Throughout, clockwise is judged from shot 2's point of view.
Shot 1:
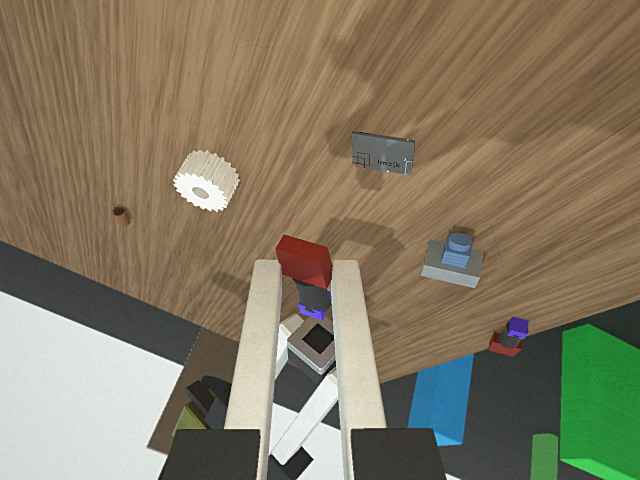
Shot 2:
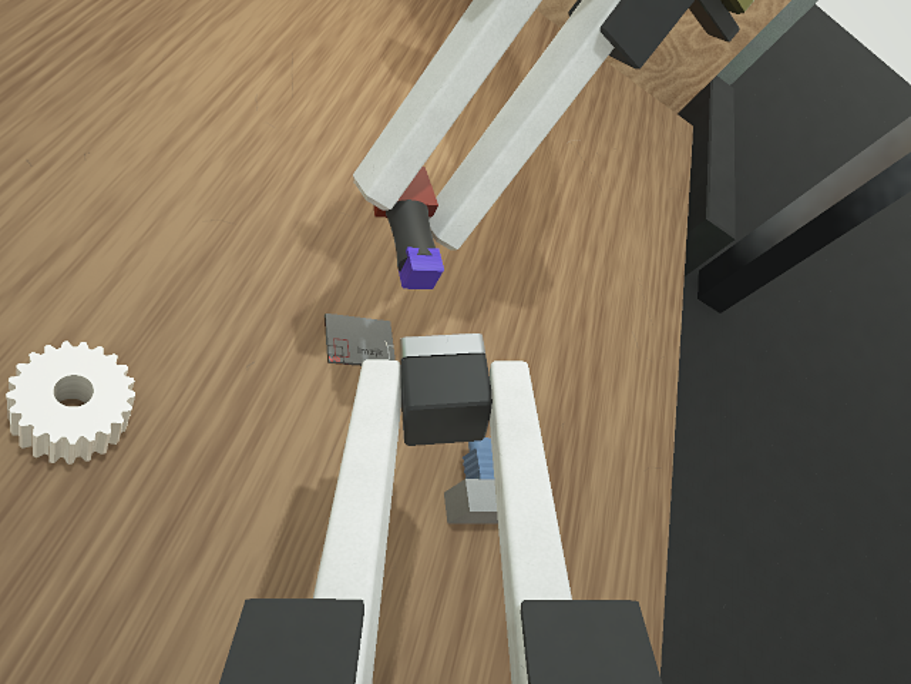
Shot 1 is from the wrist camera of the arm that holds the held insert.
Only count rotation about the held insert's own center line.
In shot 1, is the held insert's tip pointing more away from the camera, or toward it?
Away

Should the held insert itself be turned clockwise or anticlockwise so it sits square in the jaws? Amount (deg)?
Clockwise, 25°
